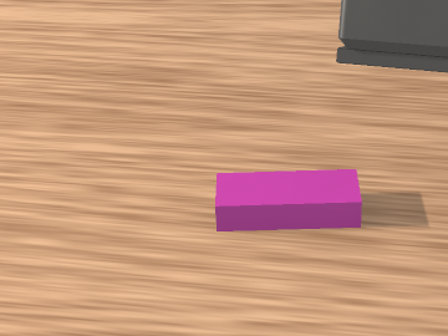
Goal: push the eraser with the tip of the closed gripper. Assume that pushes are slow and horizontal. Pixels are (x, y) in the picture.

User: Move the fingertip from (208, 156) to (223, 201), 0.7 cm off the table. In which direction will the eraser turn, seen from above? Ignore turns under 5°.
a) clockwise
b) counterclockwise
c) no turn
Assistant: b
